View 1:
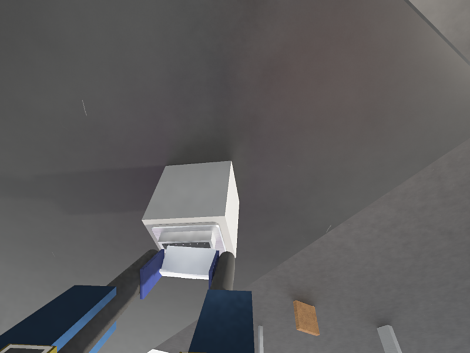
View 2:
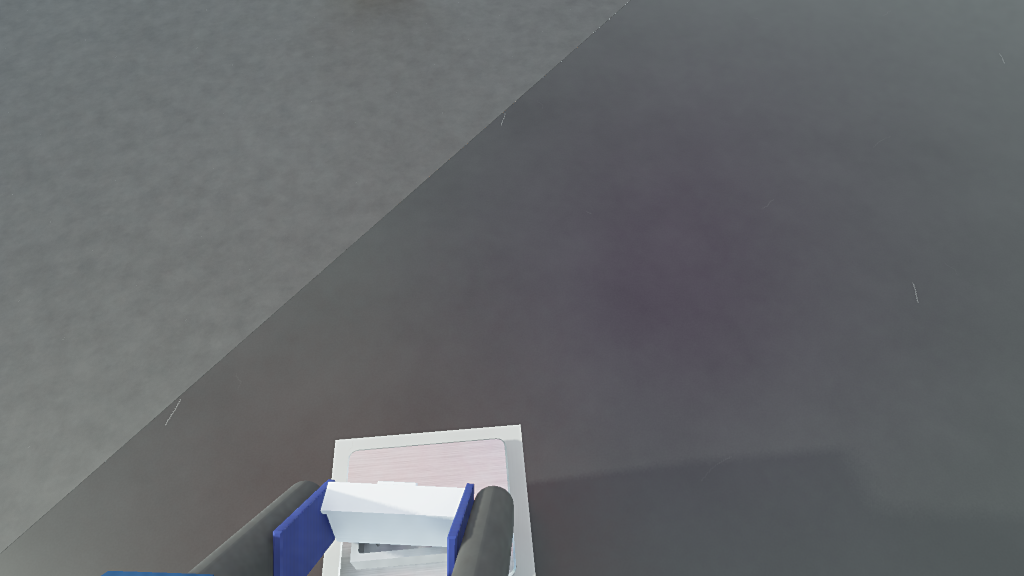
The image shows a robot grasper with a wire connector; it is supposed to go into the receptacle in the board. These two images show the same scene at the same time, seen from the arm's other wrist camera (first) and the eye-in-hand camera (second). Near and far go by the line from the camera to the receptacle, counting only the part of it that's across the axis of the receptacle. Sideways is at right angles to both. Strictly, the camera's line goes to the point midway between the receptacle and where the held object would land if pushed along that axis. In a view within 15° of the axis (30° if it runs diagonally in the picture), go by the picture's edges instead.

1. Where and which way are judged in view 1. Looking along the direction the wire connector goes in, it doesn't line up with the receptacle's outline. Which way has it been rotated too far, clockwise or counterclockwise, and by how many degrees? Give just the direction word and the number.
clockwise 7.0
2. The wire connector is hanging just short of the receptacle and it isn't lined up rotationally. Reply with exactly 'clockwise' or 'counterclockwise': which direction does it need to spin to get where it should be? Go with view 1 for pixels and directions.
counterclockwise
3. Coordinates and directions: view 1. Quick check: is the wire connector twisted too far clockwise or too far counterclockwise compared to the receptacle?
clockwise
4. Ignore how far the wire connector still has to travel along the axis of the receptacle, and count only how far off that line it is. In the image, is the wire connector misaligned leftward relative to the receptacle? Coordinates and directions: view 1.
No
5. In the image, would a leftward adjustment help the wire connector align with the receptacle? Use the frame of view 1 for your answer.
Yes
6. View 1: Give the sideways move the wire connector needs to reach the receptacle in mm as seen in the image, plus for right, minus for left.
-5.5 mm
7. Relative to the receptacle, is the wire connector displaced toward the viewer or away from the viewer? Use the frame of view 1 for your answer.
Toward the viewer
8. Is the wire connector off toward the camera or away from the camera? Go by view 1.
toward the camera
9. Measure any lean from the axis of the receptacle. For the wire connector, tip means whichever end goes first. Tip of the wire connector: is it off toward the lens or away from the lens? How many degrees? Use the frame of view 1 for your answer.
Toward the lens, 9.7°
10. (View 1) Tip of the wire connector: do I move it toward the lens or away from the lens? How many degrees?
Away from the lens, 9.7°
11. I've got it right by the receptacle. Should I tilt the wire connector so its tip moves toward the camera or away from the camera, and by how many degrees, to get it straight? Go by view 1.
Tip away from the camera, 9.7°
